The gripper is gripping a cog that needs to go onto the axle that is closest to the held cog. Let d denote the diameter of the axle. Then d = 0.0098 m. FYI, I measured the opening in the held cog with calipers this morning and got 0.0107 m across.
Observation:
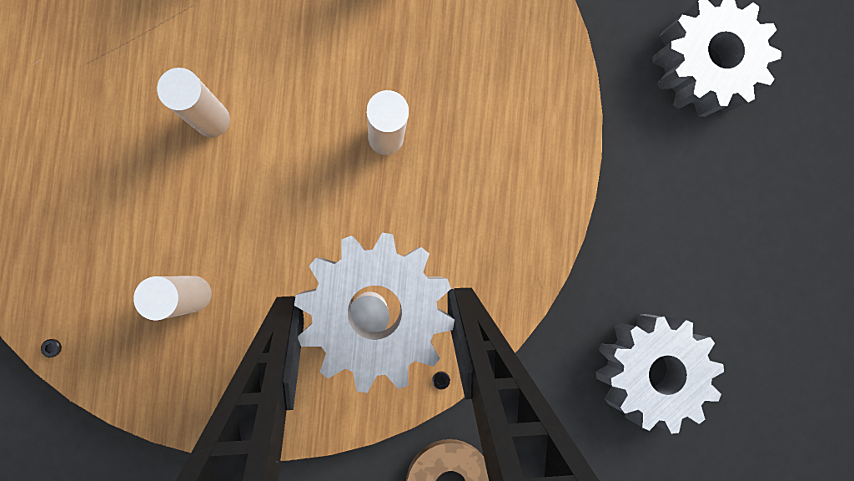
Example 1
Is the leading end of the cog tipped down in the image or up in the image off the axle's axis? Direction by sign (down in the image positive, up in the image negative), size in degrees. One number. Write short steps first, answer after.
Leading end at (375, 307)
10 mm back along its center line: (375, 310)
If it were straight, that would be at (375, 309)
The difference has a component of 1.4 px down in the image
At about 4.94 px/mm, that's 1.4 / 4.94 = 0.3 mm
Its back end leans asin(0.3 / 10) = 2° that way, so its leading end points up in the image
So: -2
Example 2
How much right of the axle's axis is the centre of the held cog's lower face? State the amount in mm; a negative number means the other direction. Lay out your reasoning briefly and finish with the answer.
Leading end at (375, 307), axle at (368, 316)
Gap along the axis ≈ 8.6 mm
Pushed straight on, it lands at (375, 305)
Its miss has a component of 7.3 px right
Scale that way ≈ 4.39 px/mm
Offset = 7.3 / 4.39 = 1.7 mm
So: +1.7
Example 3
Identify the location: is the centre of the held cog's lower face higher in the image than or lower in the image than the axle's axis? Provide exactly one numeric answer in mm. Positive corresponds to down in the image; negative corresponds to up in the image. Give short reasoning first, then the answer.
Leading end at (375, 307), axle at (368, 316)
Gap along the axis ≈ 8.6 mm
Pushed straight on, it lands at (375, 305)
Its miss has a component of 11.5 px up in the image
Scale that way ≈ 4.39 px/mm
Offset = 11.5 / 4.39 = 2.6 mm
So: -2.6
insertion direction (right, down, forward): [-0.07, 0.04, 1.00]
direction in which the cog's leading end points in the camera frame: [-0.06, 0.02, 1.00]
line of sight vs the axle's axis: 4°
